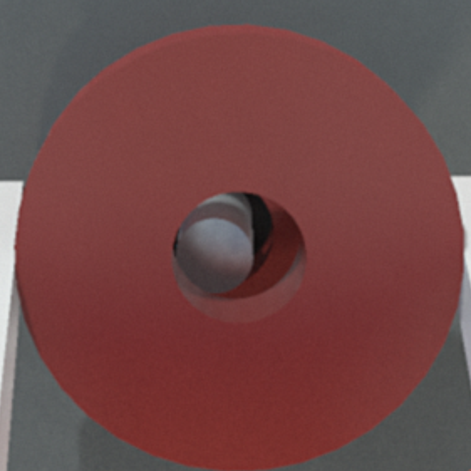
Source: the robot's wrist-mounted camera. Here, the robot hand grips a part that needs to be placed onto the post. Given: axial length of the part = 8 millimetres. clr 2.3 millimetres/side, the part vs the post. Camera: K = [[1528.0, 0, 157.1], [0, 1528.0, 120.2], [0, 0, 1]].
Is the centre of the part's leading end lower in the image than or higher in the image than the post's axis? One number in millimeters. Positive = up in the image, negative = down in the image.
+3.1
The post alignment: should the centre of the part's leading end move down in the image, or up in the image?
down
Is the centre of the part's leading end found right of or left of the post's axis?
right
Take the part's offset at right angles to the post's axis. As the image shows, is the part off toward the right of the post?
Yes
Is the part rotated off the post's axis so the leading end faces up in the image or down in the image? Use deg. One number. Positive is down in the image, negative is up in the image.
0
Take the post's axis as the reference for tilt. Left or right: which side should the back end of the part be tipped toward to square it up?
Left
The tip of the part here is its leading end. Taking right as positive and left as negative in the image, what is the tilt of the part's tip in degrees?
-3°
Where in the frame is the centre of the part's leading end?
(235, 237)
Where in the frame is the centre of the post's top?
(214, 256)
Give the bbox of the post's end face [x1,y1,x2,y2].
[175, 218, 252, 293]
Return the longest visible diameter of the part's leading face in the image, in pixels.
427
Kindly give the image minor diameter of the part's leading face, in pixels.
412
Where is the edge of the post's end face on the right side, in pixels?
(252, 256)
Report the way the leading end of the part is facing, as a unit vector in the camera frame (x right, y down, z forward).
[0.01, -0.17, 0.99]
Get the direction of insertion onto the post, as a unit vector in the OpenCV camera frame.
[0.05, -0.17, 0.98]
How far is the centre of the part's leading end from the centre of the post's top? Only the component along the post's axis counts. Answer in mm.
Hard to tell when looking along the axis: probably 0 to 8 mm. A side view would help.
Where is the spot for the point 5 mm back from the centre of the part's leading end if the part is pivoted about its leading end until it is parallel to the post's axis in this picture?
(235, 250)
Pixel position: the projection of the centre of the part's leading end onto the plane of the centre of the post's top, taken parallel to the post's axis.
(235, 225)
